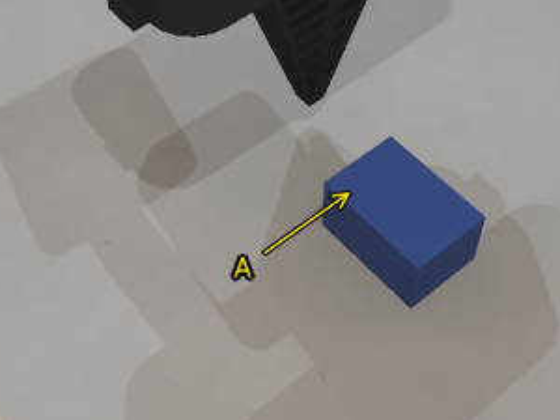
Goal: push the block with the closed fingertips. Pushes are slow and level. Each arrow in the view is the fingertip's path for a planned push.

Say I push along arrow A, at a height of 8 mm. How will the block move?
It slides, and turns clockwise by about 30° (seen from above).
